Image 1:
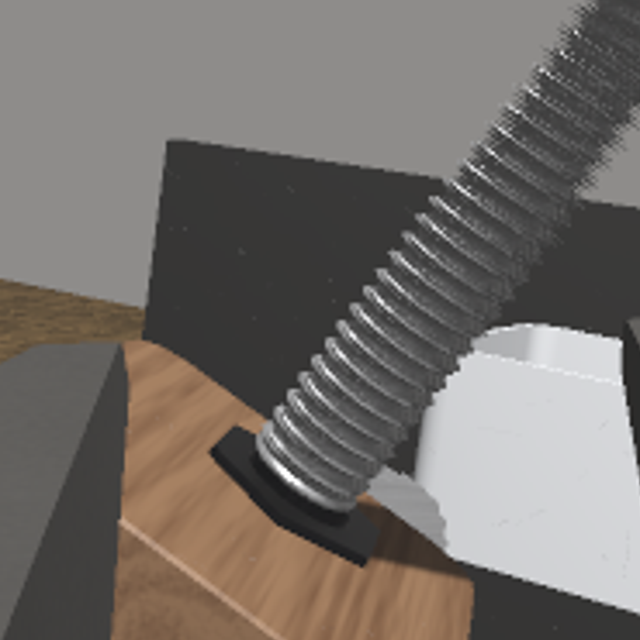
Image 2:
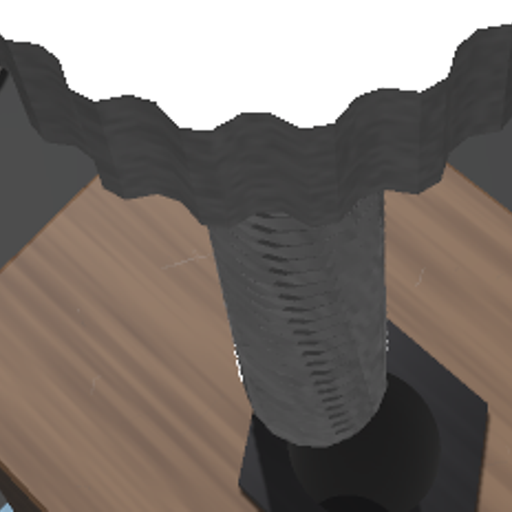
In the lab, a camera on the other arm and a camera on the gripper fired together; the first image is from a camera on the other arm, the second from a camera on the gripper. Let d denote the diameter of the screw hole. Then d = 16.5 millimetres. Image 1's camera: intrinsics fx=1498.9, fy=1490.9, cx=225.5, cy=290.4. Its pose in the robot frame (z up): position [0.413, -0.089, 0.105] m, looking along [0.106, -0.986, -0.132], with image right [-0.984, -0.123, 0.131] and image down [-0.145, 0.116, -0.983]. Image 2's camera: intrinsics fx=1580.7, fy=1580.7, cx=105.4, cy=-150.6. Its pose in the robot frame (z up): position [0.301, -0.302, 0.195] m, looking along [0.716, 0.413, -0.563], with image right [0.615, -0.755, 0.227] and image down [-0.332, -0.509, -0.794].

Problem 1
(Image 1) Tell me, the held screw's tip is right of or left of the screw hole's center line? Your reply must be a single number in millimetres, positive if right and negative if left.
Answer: -1
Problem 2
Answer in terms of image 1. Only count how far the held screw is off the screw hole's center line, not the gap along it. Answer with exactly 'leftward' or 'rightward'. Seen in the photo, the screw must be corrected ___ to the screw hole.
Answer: rightward
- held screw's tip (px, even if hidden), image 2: (313, 375)
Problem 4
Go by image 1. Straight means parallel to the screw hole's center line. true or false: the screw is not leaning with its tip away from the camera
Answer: false
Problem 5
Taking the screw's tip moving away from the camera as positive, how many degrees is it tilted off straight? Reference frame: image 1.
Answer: 2.7°
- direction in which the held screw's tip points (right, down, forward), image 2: [0.14, 0.59, 0.79]
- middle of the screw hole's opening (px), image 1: (299, 488)
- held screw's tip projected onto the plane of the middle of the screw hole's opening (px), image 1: (284, 498)
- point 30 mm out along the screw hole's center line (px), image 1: (430, 310)
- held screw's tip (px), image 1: (302, 474)
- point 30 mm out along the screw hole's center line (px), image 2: (373, 356)
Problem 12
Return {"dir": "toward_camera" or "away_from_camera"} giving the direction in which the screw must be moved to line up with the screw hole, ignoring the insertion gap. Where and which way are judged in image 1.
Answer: {"dir": "away_from_camera"}
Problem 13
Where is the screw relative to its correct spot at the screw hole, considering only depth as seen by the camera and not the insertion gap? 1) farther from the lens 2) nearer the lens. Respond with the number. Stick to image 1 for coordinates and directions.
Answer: 2
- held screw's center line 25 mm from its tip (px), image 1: (416, 321)
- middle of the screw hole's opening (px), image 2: (363, 442)
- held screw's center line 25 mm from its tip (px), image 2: (303, 289)
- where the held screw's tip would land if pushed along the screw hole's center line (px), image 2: (313, 386)
